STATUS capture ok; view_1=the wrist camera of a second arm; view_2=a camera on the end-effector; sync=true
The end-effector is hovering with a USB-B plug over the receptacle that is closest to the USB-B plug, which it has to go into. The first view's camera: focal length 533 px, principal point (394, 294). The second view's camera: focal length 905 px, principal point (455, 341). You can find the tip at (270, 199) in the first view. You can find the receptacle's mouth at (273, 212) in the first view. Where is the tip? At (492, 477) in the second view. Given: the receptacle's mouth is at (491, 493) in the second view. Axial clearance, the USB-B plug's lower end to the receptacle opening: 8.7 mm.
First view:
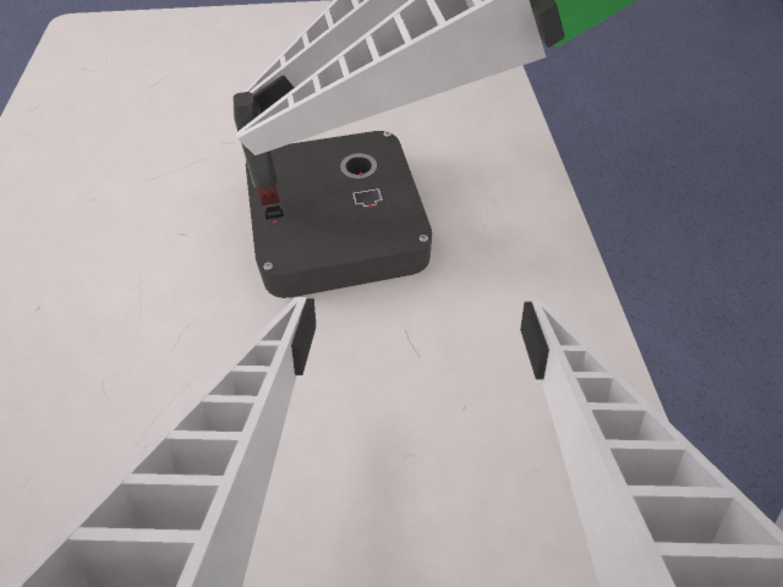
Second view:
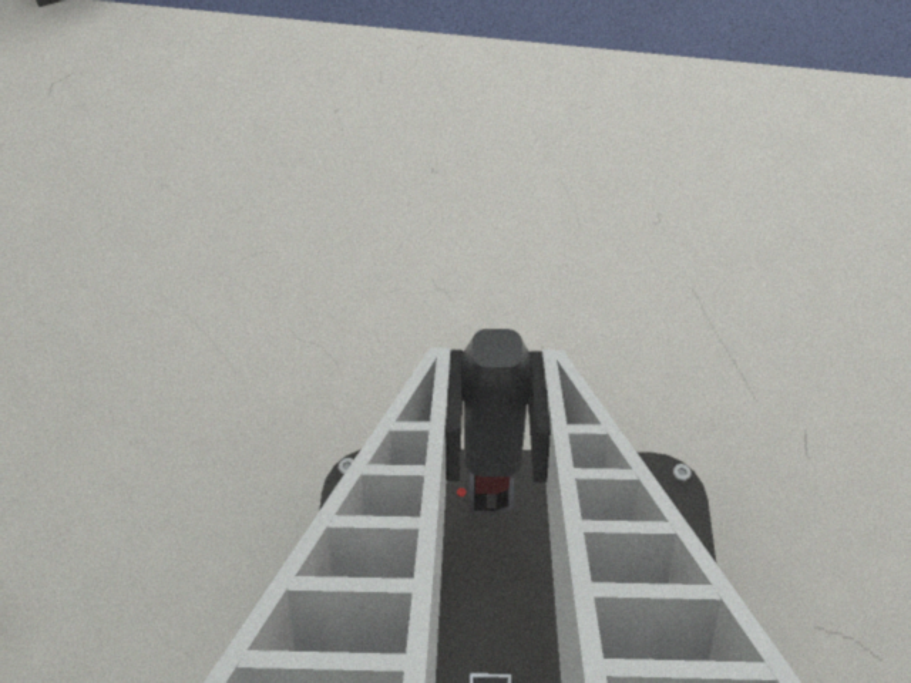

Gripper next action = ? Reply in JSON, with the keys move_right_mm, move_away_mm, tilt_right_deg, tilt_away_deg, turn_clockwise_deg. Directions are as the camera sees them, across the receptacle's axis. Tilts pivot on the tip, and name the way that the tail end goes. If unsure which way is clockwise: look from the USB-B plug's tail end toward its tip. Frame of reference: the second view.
{"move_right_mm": 0.0, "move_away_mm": -0.1, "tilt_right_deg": 0, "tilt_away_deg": 0, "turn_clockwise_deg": 0}
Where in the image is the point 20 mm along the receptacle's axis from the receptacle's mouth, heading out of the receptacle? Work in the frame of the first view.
(265, 181)
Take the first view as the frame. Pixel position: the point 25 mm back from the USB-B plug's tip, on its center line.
(259, 157)
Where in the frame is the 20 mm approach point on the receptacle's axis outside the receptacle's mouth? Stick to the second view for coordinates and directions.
(493, 455)
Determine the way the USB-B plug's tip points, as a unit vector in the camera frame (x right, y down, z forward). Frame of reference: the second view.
[0.02, 0.53, 0.85]
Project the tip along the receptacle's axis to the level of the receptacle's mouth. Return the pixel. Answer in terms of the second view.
(491, 492)
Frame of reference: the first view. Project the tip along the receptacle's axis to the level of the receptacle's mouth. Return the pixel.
(273, 212)
